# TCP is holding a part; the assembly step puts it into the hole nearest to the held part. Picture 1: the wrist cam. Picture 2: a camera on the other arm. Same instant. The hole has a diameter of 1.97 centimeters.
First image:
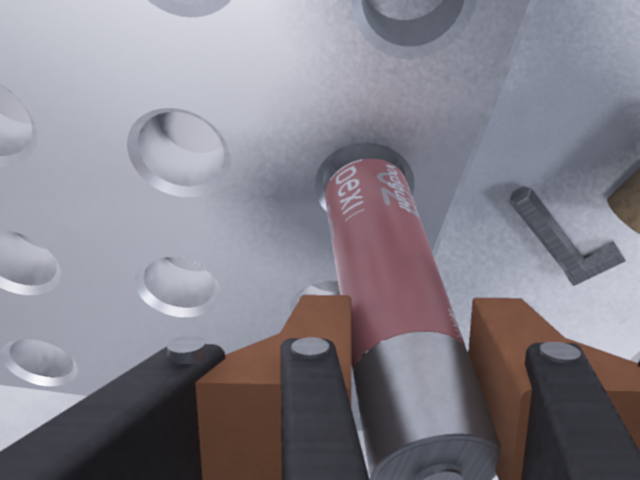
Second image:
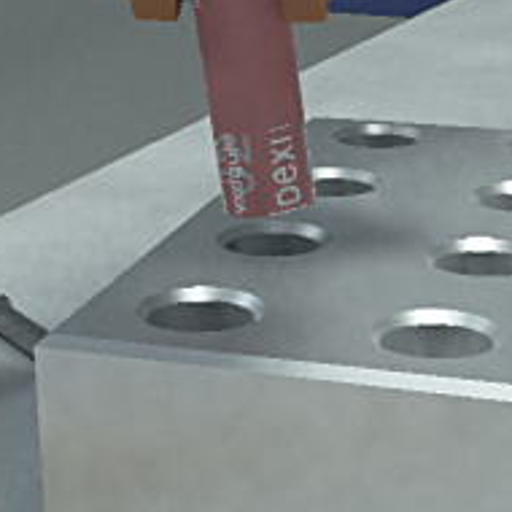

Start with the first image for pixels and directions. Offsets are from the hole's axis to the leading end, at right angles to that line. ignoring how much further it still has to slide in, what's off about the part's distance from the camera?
it's too close
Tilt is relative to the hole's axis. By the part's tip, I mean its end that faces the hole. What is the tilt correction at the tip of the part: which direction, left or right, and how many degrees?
Right, 7.6°
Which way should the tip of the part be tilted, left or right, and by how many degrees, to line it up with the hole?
Right, 7.6 degrees
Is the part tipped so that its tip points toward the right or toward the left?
Its tip points toward the left.
